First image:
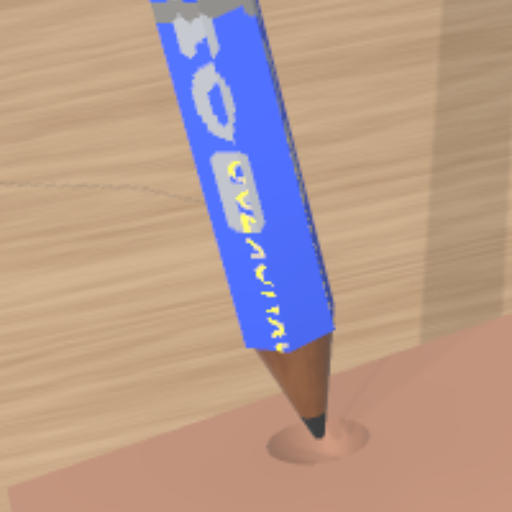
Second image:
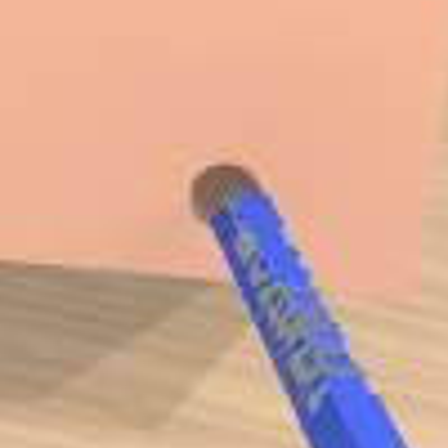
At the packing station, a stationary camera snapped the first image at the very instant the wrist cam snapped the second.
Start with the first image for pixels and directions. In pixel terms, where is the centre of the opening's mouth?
[318, 440]
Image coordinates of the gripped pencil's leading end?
[319, 436]
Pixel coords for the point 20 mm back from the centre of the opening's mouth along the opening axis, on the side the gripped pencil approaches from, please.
[293, 265]
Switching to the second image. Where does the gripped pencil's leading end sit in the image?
[230, 191]
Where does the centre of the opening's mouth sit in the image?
[225, 197]
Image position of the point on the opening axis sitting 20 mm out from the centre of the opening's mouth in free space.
[226, 251]
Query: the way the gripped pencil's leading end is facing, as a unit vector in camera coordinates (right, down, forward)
[-0.29, -0.48, 0.83]
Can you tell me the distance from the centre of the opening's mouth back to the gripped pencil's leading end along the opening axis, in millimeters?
1.2 mm
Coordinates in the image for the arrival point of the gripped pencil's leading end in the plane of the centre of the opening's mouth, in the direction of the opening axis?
[230, 188]
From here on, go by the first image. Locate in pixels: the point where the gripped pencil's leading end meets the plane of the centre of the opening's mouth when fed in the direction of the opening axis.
[320, 446]
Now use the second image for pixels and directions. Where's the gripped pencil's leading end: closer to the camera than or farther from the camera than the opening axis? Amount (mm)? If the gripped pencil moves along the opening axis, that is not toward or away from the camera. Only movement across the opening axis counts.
Closer, 1.4 mm
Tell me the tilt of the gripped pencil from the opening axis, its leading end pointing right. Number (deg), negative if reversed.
-9
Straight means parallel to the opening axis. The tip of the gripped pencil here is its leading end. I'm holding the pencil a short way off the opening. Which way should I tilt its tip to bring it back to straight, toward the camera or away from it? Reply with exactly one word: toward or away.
toward
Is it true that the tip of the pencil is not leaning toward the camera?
Yes
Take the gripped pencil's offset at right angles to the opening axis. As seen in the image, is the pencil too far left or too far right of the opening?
Too far right
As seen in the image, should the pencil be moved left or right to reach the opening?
Left
